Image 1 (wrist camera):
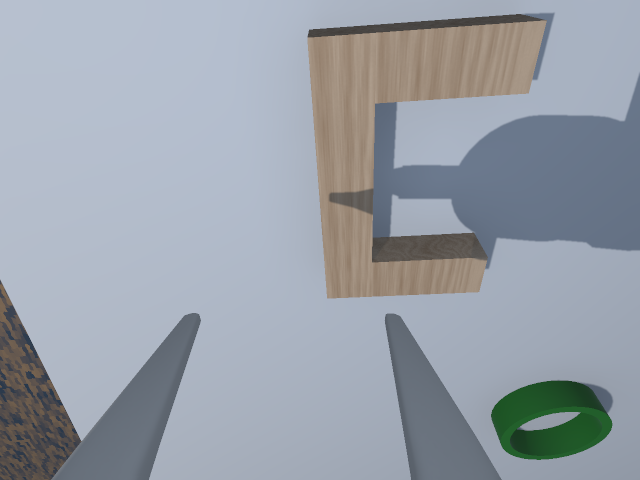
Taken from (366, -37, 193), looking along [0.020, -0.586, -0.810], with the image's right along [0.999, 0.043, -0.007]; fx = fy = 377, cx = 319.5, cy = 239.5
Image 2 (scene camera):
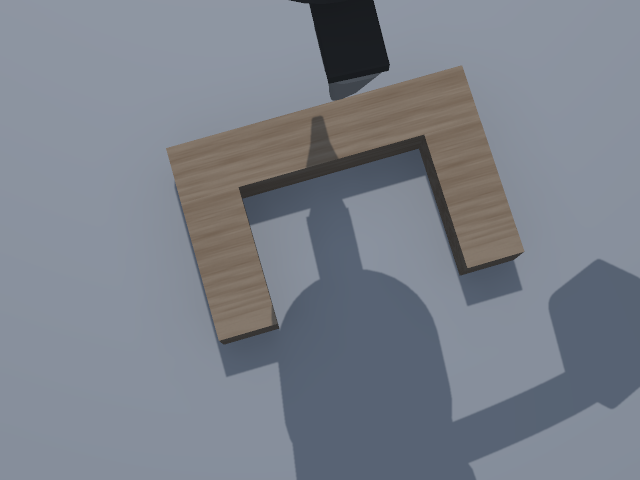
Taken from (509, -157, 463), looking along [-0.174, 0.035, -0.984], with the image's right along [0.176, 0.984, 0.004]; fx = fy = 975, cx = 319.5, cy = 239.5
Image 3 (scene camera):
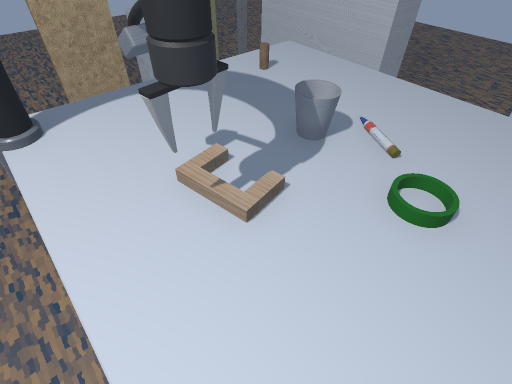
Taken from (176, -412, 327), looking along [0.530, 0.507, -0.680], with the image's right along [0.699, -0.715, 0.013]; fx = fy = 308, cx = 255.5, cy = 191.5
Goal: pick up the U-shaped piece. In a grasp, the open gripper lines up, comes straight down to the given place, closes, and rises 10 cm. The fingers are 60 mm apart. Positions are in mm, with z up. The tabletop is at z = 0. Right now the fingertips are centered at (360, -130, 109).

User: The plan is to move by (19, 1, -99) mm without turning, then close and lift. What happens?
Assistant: It's held firmly, and lifts cleanly.

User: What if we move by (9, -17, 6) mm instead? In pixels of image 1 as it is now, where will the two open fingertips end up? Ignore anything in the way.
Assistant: (230, 366) and (407, 367)

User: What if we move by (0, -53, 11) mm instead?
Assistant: (212, 434) and (369, 435)

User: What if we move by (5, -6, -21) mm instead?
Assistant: (231, 288) and (390, 288)

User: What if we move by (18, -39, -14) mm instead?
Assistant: (266, 356) and (410, 357)

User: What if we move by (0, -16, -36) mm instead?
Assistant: (227, 281) and (368, 281)

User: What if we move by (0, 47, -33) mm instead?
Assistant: (205, 139) and (391, 139)

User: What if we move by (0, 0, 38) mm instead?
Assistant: (158, 437) and (406, 438)

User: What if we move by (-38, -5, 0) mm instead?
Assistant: (86, 324) and (267, 324)
